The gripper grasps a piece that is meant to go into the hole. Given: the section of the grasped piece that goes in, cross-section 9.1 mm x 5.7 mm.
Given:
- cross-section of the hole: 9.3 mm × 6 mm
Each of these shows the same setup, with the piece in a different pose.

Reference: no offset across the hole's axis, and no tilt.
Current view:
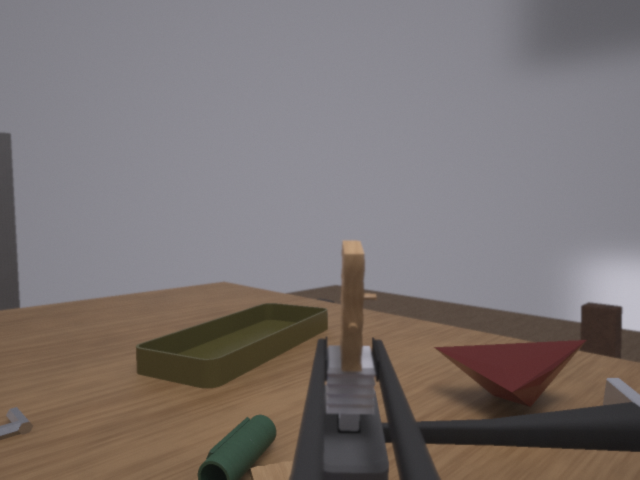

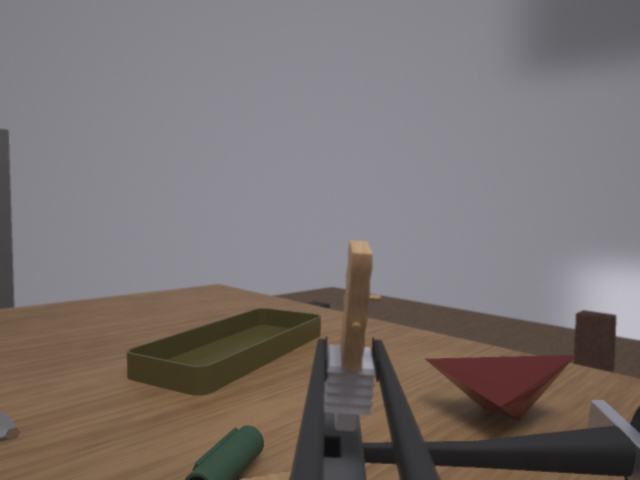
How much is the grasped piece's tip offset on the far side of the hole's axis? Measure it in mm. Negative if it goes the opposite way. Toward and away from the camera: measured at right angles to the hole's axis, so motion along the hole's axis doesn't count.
1.6
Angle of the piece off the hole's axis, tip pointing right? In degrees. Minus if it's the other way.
-2.4
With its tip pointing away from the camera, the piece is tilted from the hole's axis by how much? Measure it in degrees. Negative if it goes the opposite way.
-0.5
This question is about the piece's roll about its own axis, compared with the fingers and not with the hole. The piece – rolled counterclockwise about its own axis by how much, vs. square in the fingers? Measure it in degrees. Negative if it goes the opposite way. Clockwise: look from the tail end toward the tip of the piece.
0.0
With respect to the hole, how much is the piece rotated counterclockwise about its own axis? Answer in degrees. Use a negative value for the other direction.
-0.1
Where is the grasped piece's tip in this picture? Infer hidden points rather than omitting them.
[344, 422]
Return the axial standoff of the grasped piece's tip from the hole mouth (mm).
7.4 mm

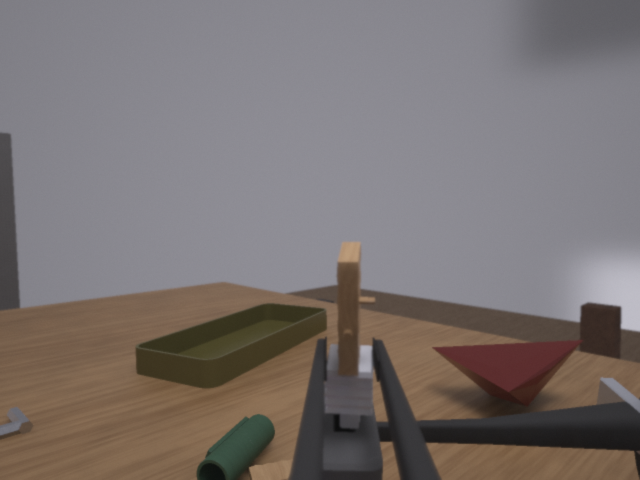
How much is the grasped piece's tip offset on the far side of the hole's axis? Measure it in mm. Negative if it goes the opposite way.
0.2
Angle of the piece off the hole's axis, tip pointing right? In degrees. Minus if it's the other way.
1.4
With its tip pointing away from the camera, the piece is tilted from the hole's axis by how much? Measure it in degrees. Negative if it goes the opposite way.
5.6
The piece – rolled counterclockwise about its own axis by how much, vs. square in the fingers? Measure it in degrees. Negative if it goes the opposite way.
-5.8
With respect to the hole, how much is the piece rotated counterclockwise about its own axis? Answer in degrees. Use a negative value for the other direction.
-5.9
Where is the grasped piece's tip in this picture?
[350, 419]
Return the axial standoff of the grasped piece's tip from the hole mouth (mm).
0.9 mm

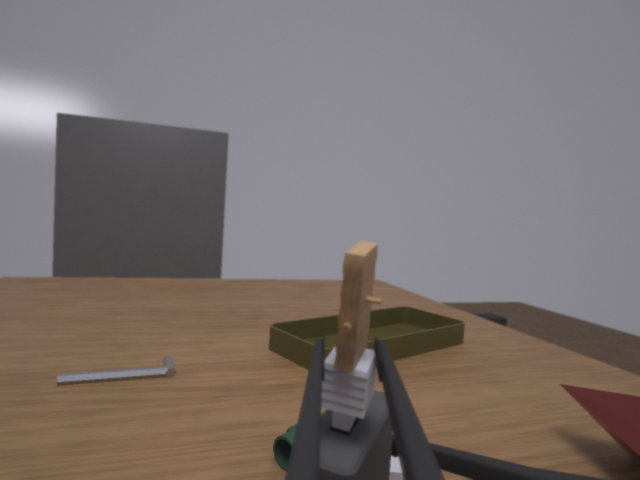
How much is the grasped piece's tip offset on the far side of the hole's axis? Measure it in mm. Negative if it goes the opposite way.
-2.3
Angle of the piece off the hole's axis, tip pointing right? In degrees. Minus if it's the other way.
-2.9
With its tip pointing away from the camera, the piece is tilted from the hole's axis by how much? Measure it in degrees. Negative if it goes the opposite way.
0.5
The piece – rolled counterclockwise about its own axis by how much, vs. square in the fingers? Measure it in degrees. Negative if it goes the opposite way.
-17.5
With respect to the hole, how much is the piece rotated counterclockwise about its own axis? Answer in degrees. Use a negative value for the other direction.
6.1
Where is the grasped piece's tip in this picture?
[344, 421]
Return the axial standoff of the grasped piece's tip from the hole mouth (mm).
2.2 mm

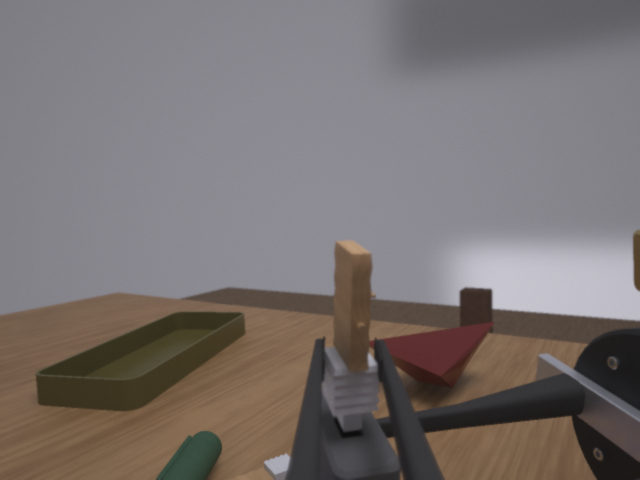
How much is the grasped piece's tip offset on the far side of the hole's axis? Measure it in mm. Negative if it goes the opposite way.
0.0
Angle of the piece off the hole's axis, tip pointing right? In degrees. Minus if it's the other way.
0.4
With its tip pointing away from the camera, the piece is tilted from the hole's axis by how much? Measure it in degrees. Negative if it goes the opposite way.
0.1
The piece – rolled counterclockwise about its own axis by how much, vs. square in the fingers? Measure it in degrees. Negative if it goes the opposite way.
14.2
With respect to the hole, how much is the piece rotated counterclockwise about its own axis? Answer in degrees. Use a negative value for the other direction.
0.0
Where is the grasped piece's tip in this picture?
[348, 422]
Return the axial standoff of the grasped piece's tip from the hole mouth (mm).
1.5 mm

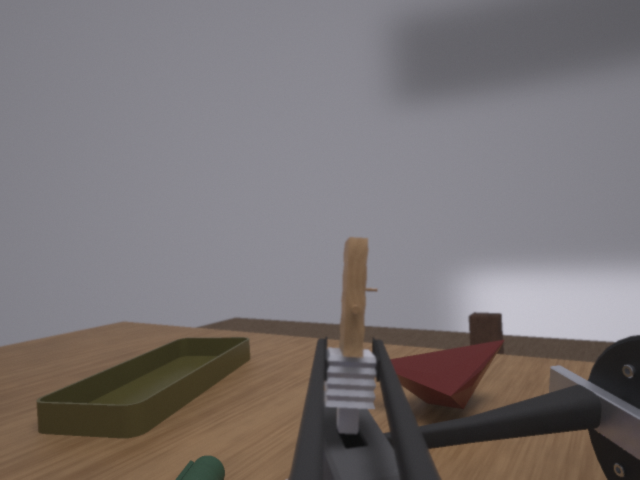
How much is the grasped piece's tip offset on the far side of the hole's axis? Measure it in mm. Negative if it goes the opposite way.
-0.5
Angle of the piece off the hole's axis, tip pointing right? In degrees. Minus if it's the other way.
-2.6
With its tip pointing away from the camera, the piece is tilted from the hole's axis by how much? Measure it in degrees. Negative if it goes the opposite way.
-13.9
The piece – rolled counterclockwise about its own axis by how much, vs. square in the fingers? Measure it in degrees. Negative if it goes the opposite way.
2.0
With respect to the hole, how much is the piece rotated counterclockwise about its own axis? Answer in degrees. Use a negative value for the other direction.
-11.7
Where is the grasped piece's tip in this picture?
[346, 428]
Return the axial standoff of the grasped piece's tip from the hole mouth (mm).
2.9 mm

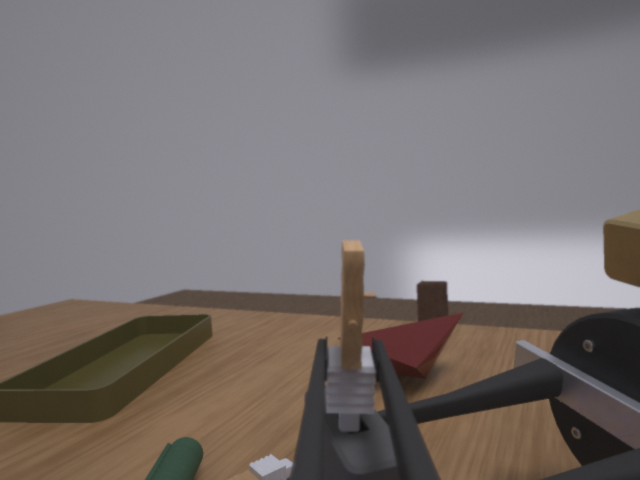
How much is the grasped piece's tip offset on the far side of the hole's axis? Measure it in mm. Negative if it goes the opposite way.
-1.3
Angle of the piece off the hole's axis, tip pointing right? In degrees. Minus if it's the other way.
0.2
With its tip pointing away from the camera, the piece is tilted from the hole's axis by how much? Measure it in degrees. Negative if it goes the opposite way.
-2.4
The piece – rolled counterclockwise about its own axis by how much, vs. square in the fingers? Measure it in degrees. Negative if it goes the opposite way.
0.0
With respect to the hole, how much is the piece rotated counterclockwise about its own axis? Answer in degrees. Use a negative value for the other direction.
-20.0
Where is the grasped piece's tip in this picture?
[348, 423]
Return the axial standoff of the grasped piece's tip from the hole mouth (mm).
0.3 mm

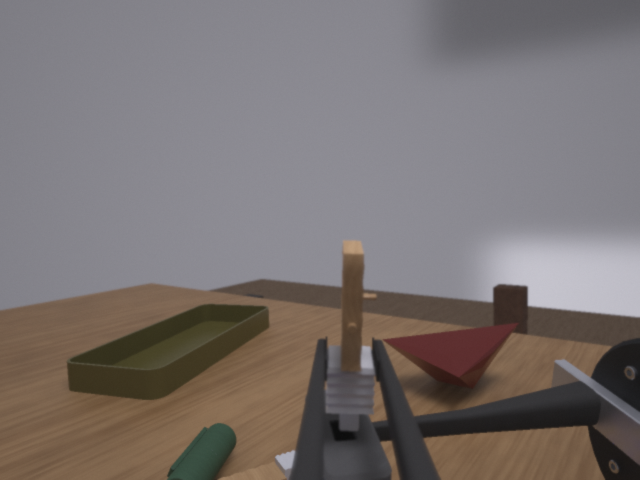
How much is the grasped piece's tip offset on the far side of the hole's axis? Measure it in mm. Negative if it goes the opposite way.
0.4
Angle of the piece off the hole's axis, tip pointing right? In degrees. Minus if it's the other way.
0.2
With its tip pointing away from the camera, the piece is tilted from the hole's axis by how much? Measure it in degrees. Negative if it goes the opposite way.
-0.9
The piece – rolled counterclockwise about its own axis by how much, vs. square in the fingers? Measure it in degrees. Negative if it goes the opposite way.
-1.2
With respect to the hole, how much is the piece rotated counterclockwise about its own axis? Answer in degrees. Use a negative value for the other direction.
-11.2
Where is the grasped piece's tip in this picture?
[348, 422]
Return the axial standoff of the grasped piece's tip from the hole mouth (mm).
2.4 mm
